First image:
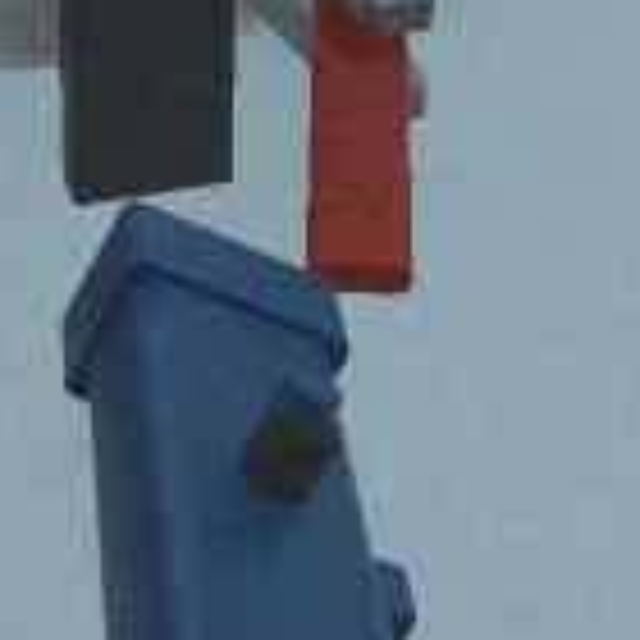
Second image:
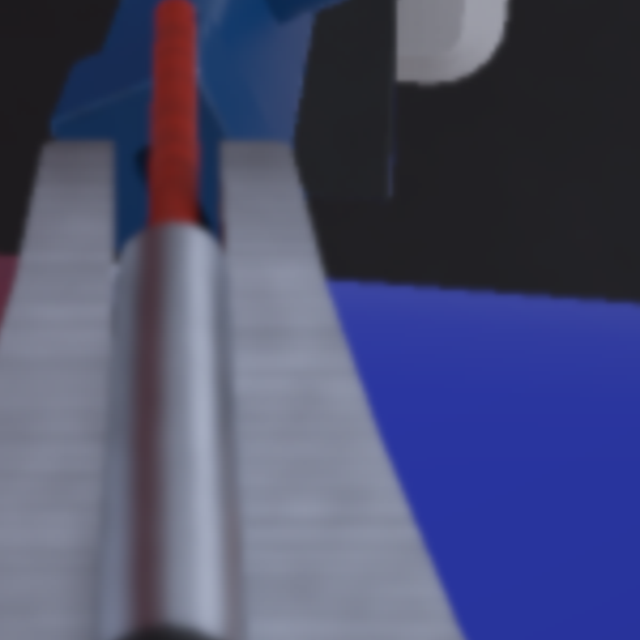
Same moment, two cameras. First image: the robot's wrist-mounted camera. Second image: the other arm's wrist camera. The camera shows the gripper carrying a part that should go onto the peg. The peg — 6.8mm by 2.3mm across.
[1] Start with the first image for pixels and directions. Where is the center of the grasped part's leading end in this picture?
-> (198, 303)
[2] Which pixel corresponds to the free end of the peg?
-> (359, 278)
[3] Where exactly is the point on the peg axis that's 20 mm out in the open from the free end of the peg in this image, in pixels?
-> (359, 480)
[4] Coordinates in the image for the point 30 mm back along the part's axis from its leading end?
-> (239, 580)
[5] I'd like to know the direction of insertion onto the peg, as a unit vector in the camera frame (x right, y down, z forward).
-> [0.01, -0.60, 0.80]
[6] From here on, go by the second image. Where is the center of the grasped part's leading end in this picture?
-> (172, 196)
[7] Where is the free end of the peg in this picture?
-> (174, 53)
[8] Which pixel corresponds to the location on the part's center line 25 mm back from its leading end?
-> (217, 24)
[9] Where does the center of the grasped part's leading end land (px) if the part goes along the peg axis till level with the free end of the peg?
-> (172, 216)
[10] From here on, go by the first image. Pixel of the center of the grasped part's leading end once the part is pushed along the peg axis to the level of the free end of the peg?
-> (200, 273)
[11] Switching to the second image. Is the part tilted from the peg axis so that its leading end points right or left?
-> Left
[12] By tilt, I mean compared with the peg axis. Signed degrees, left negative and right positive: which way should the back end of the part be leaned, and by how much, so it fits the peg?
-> -7°
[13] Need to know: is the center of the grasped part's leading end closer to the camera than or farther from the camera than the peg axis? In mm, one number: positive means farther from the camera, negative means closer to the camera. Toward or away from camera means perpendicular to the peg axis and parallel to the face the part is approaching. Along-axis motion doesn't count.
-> 10.0
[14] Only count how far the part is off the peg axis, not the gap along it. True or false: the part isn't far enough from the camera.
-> False
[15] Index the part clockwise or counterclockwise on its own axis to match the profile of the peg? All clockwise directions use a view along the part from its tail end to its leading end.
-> Counterclockwise
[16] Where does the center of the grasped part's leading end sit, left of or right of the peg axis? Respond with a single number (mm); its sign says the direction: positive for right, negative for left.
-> -0.1
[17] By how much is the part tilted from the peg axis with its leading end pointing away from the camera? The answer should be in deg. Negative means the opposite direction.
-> 7
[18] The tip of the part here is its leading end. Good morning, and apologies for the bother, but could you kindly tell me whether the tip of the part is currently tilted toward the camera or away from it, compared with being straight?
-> Away
